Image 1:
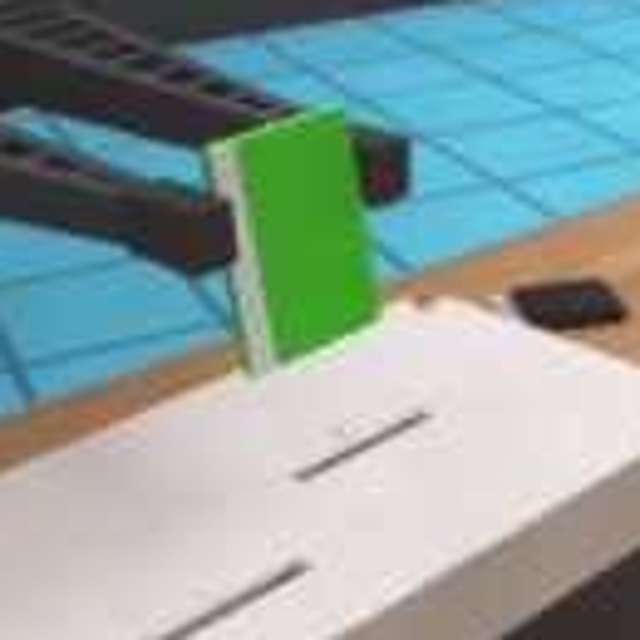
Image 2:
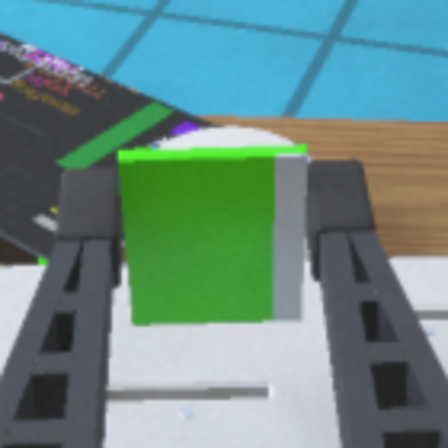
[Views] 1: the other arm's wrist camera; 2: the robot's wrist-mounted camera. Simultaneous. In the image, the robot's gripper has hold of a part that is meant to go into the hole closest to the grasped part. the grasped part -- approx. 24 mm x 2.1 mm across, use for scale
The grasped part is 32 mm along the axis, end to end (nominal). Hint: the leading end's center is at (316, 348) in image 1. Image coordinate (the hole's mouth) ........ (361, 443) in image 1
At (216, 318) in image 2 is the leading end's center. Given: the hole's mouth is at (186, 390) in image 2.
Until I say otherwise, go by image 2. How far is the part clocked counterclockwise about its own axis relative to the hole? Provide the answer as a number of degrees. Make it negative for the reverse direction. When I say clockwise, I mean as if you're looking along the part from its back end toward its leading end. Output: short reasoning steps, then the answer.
Across its leading end, its midline runs from (132, 321) to (301, 316)
Matched to the hole, that would run from (132, 319) to (301, 317)
So it's rolled about 1° counterclockwise
=> +1
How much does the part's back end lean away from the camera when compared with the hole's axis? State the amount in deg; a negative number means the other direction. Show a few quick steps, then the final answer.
Leading end at (216, 318)
30 mm back along its center line: (212, 163)
If it were straight, that would be at (210, 142)
The difference has a component of 19.0 px toward the camera
At about 4.29 px/mm, that's 19.0 / 4.29 = 4.4 mm
Its back end leans asin(4.4 / 30) = 8° that way, so its leading end points away from the camera
=> -8
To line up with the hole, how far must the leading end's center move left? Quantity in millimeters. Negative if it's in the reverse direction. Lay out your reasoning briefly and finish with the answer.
Leading end at (216, 318), hole at (186, 390)
Gap along the axis ≈ 16.2 mm
Pushed straight in, it lands at (219, 402)
Its miss has a component of 32.4 px right
Scale that way ≈ 6.69 px/mm
Offset = 32.4 / 6.69 = 4.8 mm
=> +4.8
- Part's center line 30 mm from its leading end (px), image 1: (276, 139)
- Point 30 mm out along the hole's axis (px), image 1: (349, 251)
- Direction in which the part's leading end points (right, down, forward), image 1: [0.17, 0.94, 0.30]
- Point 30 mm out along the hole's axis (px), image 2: (178, 230)
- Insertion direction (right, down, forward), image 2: [0.03, 0.84, 0.54]
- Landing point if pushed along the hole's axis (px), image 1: (324, 449)
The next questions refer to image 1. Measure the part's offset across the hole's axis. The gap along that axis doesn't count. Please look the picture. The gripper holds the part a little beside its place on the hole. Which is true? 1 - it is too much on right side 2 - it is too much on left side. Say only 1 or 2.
2
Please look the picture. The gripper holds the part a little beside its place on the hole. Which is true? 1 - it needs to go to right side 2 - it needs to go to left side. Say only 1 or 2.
1
